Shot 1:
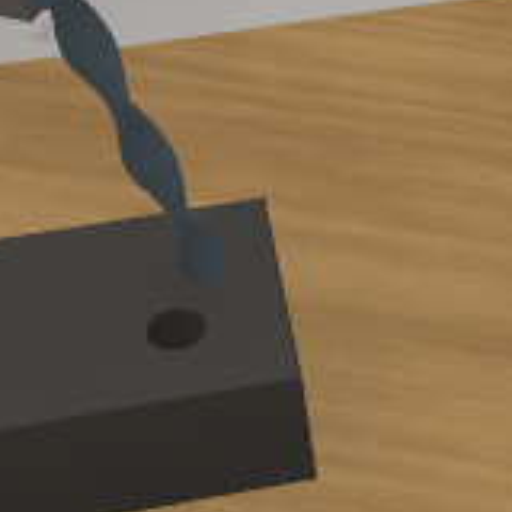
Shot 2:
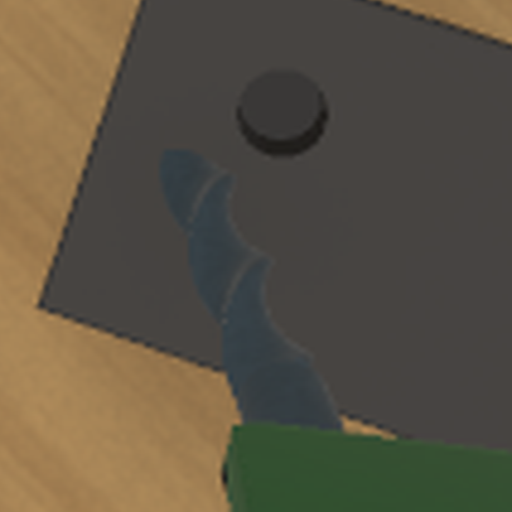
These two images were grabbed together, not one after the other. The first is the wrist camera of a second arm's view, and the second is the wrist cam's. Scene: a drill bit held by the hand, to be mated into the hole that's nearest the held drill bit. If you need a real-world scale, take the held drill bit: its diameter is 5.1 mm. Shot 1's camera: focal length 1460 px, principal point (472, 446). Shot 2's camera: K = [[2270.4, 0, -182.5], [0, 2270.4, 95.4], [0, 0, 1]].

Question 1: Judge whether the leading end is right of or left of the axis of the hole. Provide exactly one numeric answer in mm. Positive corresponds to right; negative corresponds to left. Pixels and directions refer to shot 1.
4.7

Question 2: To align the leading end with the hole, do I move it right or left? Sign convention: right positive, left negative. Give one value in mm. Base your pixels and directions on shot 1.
-4.7

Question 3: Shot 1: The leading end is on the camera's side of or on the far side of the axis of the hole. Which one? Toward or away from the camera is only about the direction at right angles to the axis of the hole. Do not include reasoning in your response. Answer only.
Far side

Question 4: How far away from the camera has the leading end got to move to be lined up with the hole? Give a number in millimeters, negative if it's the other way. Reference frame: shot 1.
-5.2

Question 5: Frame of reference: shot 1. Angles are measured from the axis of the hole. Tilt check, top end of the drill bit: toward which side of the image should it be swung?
Right

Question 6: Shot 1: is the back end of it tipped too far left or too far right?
left

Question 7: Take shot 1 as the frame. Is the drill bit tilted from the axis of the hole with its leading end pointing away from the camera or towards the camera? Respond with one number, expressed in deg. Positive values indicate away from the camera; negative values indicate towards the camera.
-15
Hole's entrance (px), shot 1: (176, 329)
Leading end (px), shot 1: (211, 273)
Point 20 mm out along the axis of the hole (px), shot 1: (140, 179)
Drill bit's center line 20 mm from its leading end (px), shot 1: (122, 109)
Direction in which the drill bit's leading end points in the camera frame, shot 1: [0.32, 0.72, 0.61]
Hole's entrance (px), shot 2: (282, 113)
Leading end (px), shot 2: (193, 169)
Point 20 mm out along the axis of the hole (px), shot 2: (285, 138)
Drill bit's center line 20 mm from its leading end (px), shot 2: (244, 300)
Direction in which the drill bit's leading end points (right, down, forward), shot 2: [0.00, -0.37, 0.93]
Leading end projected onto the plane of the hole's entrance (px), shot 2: (194, 166)
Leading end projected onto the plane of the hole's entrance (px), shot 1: (213, 286)
